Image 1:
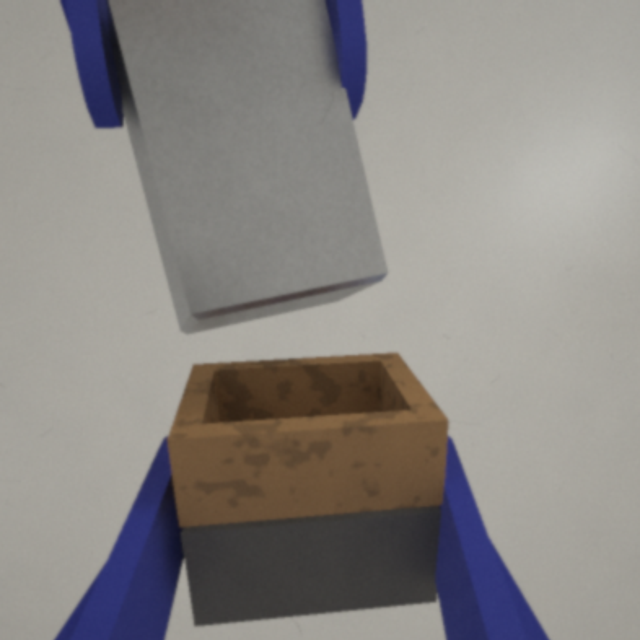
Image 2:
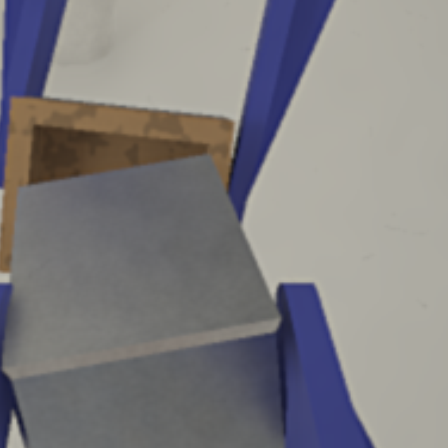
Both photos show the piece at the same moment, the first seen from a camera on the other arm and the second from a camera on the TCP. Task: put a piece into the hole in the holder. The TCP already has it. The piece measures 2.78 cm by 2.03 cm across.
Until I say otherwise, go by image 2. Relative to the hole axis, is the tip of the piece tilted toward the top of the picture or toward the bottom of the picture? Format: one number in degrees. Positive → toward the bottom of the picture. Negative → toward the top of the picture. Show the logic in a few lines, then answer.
Tip at [124, 228]
30 mm back along its center line: [145, 354]
If it were straight, that would be at [105, 273]
The difference has a component of 86.0 px toward the bottom of the picture
At about 8.59 px/mm, that's 86.0 / 8.59 = 10.0 mm
Its tail end leans asin(10.0 / 30) = 19° that way, so its tip points toward the top of the picture
So: -19

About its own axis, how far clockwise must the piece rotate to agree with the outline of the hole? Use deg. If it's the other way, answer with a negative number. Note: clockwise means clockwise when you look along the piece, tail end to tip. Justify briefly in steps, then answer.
Across its tip, its midline runs from [38, 244] to [210, 213]
Matched to the hole, that would run from [36, 224] to [210, 233]
So it's rolled about 15° anticlockwise
So: 15

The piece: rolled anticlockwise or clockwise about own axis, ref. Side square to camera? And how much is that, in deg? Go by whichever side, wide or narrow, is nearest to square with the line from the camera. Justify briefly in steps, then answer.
Across its tip, its midline runs from [38, 244] to [210, 213]
Square to the camera, that would run from [38, 243] to [210, 214]
So it's rolled about 1° anticlockwise
So: anticlockwise, 1°

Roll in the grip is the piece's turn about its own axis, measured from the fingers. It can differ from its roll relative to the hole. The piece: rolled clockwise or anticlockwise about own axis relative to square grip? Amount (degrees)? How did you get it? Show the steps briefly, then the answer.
Across its tip, its midline runs from [38, 244] to [210, 213]
Square in the fingers, that would run from [36, 234] to [211, 223]
So it's rolled about 7° anticlockwise
So: anticlockwise, 7°

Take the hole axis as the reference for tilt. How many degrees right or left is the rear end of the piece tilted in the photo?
8° right.

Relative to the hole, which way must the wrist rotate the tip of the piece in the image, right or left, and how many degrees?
Right, 8 degrees

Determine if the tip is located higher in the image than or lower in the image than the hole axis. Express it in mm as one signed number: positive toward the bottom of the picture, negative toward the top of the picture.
3.1

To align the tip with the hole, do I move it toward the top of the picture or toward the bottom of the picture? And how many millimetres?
up, 3.1 mm

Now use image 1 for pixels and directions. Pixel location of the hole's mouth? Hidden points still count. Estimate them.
[303, 388]

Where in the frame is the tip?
[278, 309]

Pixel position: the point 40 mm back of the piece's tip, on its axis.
[211, 38]

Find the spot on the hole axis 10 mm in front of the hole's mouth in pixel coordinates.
[300, 324]

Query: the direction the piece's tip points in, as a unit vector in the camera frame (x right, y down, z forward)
[0.24, 0.97, 0.07]

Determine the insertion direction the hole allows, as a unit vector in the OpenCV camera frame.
[0.02, 0.93, 0.37]

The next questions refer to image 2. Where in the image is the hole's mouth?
[113, 198]

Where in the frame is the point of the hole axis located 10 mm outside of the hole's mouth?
[107, 206]

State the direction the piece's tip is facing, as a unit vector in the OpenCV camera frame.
[-0.10, -0.45, 0.89]

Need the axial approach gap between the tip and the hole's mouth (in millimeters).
11.8 mm

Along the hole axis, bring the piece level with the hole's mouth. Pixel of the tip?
[130, 217]

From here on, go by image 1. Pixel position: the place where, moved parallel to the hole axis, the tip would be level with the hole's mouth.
[282, 382]

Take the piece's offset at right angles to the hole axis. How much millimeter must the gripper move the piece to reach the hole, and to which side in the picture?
3.1 mm to the right

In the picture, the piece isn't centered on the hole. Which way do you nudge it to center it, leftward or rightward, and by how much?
Rightward, 3.1 mm
